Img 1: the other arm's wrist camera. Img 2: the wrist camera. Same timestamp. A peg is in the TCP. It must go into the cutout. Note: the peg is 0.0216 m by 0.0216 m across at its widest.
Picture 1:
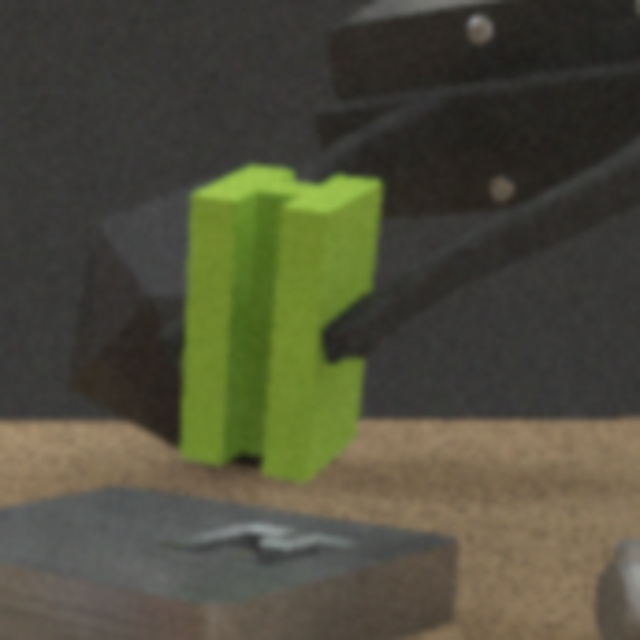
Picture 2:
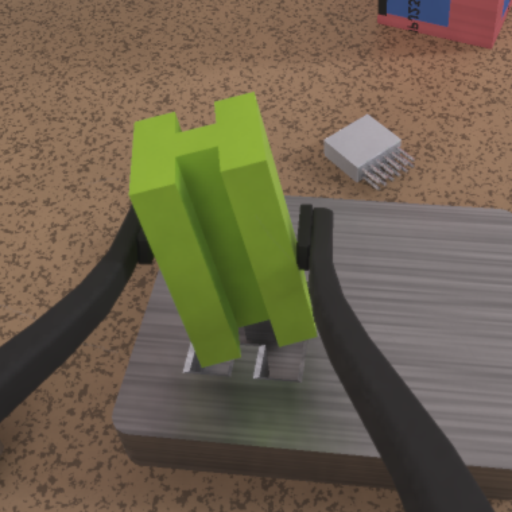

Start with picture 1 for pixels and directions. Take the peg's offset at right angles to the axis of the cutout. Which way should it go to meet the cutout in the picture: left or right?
Left

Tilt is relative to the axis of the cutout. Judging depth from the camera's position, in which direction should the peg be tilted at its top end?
Away from the camera's position

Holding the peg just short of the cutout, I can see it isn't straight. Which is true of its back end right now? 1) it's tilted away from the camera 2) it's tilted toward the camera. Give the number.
2

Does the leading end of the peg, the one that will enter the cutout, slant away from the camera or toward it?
away

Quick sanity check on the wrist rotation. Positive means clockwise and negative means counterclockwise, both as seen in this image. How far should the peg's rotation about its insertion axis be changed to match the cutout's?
17°

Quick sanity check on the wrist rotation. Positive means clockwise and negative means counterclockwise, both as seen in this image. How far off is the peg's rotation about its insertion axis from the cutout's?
-17°

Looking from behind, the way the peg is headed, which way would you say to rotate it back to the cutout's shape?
Clockwise.

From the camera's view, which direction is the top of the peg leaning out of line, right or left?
Right

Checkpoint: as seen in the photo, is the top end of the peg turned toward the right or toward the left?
right

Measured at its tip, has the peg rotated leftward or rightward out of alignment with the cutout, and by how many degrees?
Leftward, 3°

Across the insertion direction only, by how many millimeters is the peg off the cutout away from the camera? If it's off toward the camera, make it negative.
+6.1 mm

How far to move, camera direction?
6.1 mm toward the camera.

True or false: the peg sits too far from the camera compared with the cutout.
True

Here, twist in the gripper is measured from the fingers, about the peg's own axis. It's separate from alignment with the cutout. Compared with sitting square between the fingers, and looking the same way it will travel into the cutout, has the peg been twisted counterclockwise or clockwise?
counterclockwise

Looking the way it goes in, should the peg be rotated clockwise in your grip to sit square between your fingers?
Yes

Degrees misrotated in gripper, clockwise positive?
-11°
